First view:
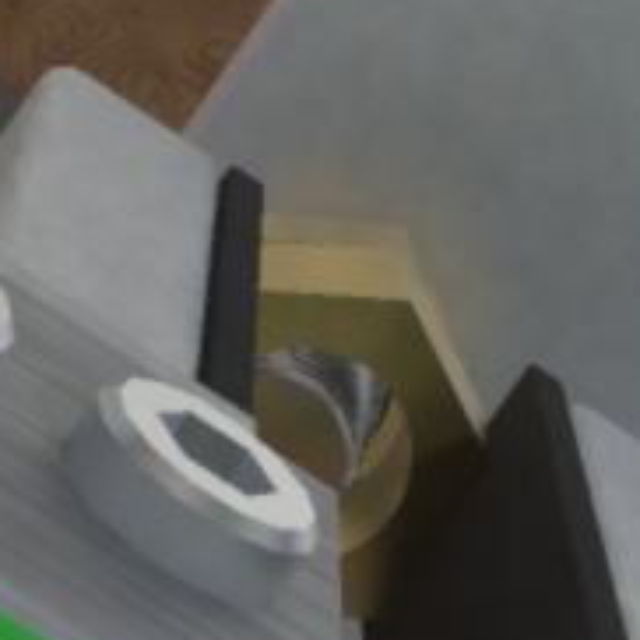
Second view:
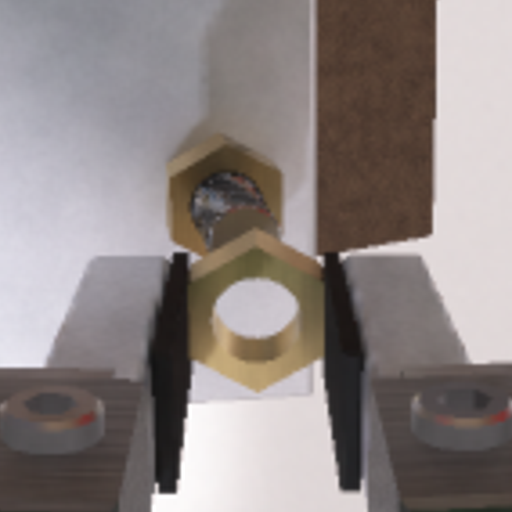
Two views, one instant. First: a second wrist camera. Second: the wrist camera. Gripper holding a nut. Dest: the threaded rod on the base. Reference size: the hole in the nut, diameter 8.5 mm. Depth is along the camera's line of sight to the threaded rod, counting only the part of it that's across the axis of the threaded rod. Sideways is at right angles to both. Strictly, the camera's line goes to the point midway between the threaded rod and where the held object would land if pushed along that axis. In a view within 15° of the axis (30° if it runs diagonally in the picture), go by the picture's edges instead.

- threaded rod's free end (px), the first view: (263, 458)
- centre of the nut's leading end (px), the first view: (302, 395)
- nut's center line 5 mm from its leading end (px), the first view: (302, 438)
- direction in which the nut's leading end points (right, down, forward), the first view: [-0.03, -0.13, 0.99]
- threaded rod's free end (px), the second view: (245, 242)
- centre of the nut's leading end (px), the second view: (256, 298)
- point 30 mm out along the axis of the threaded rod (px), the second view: (301, 348)
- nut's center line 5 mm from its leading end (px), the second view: (256, 314)
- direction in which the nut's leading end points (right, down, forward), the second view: [-0.03, -0.13, 0.99]
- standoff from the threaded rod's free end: 4.7 mm
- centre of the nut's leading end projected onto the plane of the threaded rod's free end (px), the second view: (249, 283)
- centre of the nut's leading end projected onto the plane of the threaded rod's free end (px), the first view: (315, 368)
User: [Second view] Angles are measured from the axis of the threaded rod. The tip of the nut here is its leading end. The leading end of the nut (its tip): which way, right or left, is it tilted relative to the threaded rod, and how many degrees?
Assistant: Right, 8°
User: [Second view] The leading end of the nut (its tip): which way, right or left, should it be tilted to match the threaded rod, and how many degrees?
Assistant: Left, 8°
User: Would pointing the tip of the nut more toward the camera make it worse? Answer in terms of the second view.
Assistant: No
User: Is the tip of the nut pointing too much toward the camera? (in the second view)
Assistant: No
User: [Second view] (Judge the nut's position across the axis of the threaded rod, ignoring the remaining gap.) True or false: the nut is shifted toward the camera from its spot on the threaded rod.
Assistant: False
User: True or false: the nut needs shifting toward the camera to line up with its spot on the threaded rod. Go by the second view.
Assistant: True
